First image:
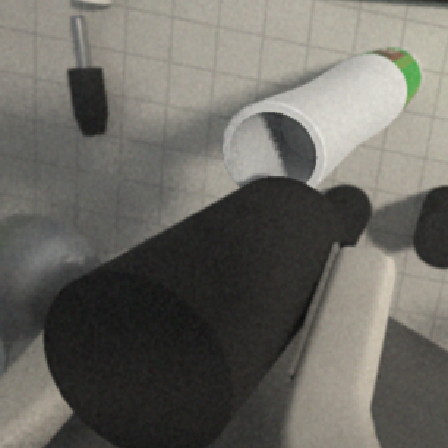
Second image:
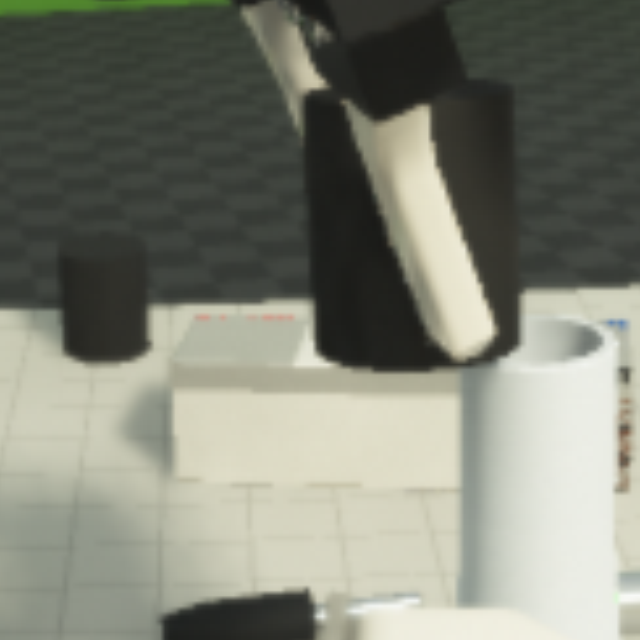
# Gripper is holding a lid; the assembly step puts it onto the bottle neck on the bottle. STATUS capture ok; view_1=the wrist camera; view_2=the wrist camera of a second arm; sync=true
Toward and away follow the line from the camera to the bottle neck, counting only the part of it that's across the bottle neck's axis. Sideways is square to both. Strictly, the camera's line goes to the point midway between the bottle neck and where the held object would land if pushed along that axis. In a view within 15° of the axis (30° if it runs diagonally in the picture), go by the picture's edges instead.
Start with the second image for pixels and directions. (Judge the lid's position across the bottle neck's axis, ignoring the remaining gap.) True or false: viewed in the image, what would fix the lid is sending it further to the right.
True
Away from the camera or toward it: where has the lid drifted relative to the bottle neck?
Toward it
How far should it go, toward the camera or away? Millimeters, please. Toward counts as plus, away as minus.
-5 mm
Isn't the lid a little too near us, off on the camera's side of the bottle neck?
Yes
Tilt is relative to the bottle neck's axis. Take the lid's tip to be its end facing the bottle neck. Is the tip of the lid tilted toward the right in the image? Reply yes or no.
yes
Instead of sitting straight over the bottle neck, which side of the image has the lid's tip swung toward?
Right
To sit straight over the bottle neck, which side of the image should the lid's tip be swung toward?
Left
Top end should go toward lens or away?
toward
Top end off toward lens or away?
away
